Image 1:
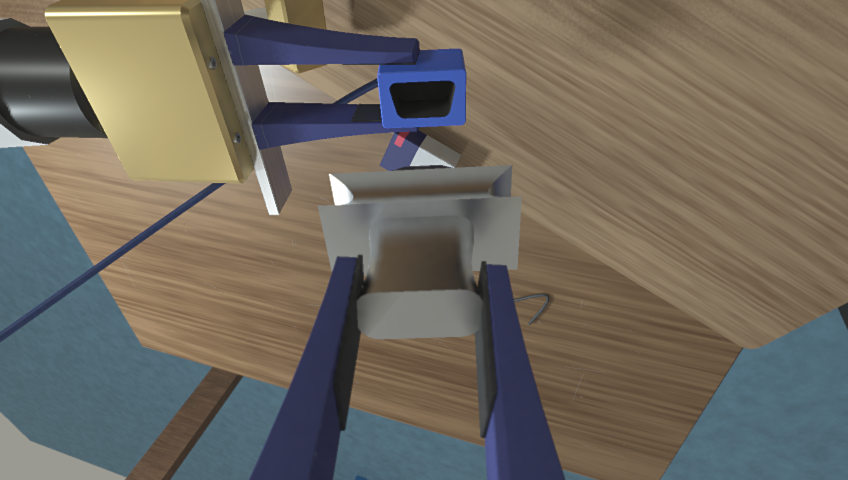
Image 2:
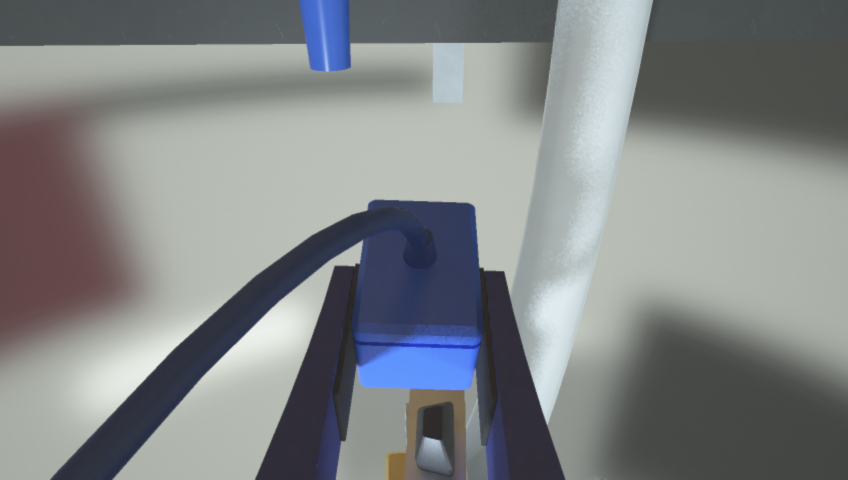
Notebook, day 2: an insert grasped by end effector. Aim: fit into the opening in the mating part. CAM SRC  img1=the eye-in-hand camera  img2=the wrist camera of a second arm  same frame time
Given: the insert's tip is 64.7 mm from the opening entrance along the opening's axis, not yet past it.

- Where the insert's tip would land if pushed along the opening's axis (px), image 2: (443, 318)
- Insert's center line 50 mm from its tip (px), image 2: (440, 470)
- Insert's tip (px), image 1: (423, 175)
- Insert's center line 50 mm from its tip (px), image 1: (420, 282)
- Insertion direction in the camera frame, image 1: [0.00, -0.65, 0.76]
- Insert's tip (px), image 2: (432, 422)

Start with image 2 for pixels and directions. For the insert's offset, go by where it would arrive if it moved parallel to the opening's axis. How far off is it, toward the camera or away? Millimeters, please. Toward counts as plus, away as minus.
-0.8 mm
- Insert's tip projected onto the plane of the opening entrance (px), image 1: (423, 85)
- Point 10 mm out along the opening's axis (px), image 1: (422, 111)
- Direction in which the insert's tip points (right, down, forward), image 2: [-0.08, -0.68, -0.73]
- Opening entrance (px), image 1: (422, 100)
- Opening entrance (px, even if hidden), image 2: (417, 319)

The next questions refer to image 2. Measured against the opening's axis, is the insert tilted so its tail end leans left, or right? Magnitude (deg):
Right, 6.3 degrees

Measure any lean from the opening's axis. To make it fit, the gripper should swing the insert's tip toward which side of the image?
Right
